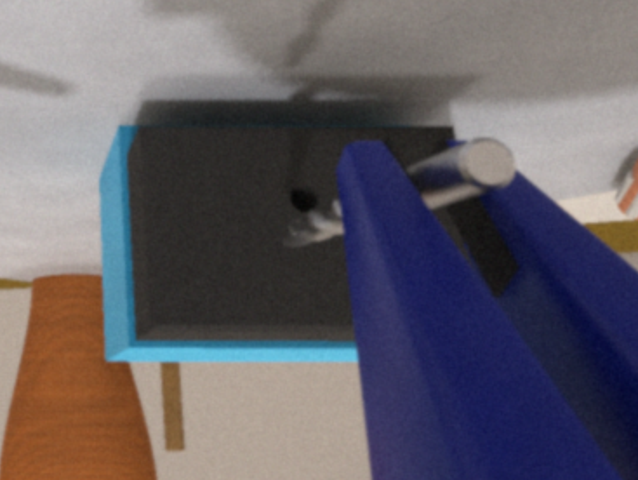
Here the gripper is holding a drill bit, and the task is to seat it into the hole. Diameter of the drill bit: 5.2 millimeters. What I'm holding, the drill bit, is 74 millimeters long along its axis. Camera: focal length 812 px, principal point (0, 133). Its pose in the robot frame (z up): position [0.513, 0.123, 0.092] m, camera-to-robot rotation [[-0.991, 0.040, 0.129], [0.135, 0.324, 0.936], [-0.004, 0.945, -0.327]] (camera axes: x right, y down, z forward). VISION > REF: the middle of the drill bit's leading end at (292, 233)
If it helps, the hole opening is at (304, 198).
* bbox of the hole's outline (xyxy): [289, 184, 318, 212]
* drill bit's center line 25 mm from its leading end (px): (333, 219)
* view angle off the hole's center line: 24 deg
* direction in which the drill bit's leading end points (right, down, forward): [0.10, 0.21, 0.97]
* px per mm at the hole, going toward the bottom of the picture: 5.0
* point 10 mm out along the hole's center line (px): (322, 184)
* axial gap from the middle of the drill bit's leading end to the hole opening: 7 mm
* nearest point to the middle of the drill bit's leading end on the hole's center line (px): (316, 189)
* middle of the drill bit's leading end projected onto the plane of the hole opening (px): (280, 241)
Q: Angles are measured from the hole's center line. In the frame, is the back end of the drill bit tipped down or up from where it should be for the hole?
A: down
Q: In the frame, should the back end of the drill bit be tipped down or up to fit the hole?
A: up
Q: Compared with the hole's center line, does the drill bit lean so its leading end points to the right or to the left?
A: right
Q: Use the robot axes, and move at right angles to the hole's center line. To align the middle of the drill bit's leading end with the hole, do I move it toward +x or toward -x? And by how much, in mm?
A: 5 mm -x
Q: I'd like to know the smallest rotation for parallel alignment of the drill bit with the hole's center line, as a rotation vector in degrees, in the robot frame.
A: [7, -1, -5]
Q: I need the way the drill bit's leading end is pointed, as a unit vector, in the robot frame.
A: [0.04, 0.99, -0.12]
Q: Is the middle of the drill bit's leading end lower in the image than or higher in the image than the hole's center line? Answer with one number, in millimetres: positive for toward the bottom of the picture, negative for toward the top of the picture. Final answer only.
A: +8
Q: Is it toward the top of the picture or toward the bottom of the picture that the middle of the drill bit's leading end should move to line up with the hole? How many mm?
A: 8 mm up
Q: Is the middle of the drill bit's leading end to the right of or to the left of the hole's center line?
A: left
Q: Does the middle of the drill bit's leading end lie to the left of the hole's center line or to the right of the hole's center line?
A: left
